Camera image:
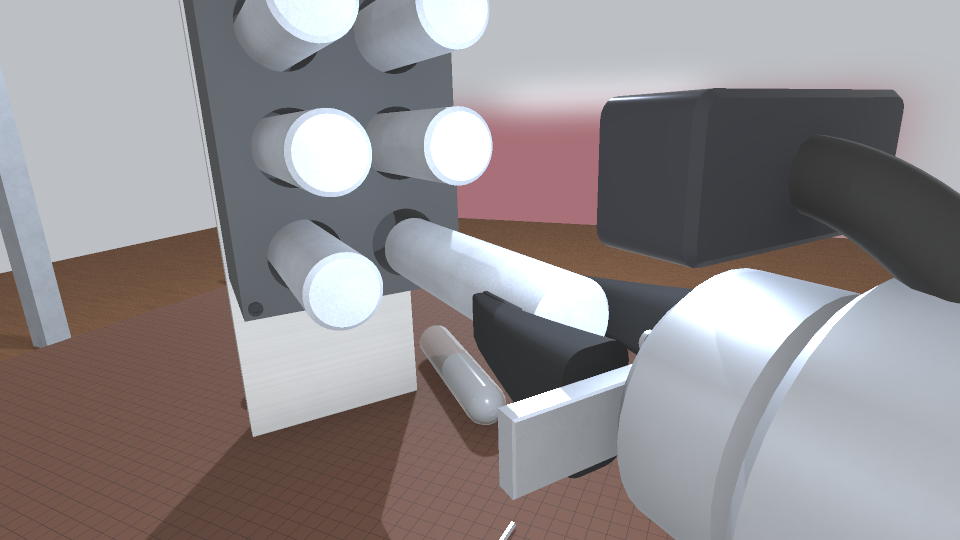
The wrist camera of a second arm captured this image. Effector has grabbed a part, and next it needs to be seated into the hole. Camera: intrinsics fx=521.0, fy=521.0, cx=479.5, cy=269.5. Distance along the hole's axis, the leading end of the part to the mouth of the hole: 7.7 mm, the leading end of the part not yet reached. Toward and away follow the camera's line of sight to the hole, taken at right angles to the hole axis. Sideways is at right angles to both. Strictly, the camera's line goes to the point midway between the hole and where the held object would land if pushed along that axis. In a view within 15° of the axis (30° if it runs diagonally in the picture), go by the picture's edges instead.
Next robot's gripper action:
It's lined up and straight, so slide it straight in.
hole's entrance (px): [405, 242]
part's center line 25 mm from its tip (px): [431, 256]
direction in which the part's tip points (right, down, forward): [-0.49, -0.22, 0.84]
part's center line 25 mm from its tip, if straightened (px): [431, 256]
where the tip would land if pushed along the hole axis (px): [406, 244]
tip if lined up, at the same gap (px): [410, 245]
